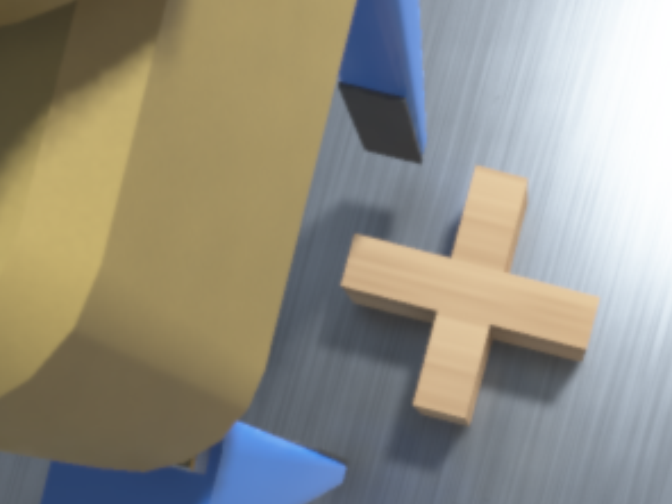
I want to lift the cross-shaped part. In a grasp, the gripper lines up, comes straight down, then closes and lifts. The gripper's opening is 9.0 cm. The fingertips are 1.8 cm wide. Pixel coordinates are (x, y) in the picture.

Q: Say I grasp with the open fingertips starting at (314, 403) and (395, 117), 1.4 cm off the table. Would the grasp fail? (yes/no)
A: no
